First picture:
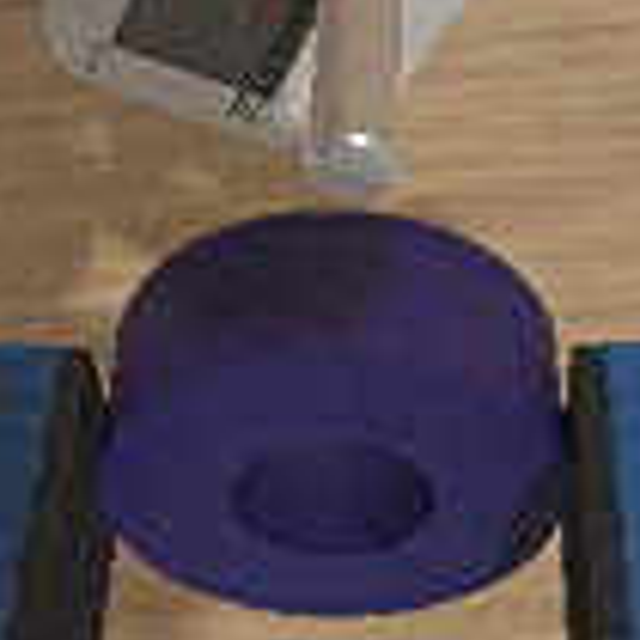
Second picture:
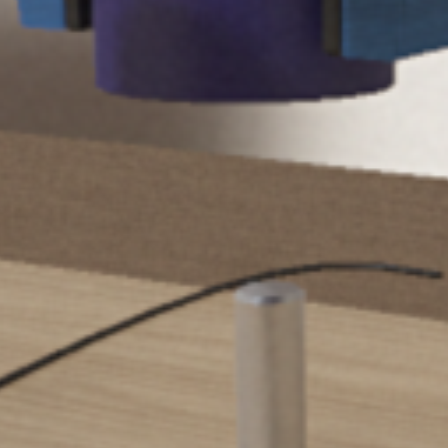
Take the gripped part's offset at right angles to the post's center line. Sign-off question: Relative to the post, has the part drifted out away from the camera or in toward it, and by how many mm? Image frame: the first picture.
In toward the camera, 2.9 mm

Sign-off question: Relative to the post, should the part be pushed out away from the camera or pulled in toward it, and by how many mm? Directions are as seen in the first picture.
Out away from the camera, 2.9 mm

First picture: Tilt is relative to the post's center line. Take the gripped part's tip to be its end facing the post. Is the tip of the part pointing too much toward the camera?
Yes

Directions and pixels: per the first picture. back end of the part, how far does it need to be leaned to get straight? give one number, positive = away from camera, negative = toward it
-2°

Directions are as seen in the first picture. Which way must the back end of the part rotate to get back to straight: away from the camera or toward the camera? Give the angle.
Toward the camera, 2°
